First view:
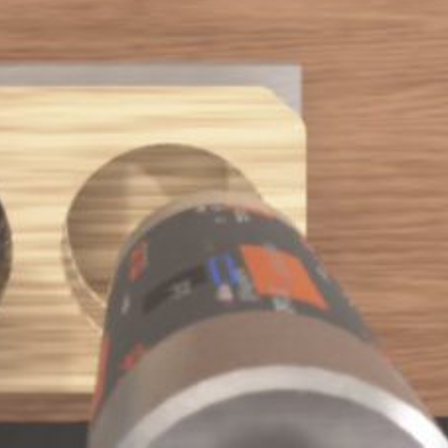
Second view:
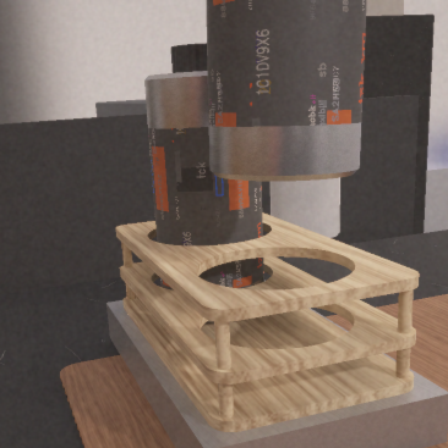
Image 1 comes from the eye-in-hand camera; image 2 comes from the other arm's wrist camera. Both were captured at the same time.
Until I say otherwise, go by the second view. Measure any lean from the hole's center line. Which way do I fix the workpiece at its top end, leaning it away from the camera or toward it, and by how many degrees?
Toward the camera, 2°
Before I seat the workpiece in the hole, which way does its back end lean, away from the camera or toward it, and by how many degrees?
Away from the camera, by 2 degrees.
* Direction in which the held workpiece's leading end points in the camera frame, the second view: [0.03, 0.96, 0.28]
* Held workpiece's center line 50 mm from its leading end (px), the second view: x=285, y=25
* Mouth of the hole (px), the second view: x=274, y=266
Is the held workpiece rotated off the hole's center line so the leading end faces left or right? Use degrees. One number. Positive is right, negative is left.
-2
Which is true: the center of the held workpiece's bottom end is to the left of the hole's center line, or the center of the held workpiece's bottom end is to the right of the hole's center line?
Right
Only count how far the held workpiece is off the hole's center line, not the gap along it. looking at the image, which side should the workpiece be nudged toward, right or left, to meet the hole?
left
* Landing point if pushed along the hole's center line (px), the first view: x=204, y=251
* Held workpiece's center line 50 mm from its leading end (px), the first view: x=235, y=376
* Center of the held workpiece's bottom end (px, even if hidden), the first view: x=216, y=297
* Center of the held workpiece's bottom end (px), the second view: x=283, y=173
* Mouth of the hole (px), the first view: x=168, y=250
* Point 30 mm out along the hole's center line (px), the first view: x=172, y=285
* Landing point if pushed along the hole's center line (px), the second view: x=285, y=272
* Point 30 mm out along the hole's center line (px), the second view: x=272, y=190
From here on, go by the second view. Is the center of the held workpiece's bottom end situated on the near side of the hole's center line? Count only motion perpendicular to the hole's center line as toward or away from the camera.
Yes
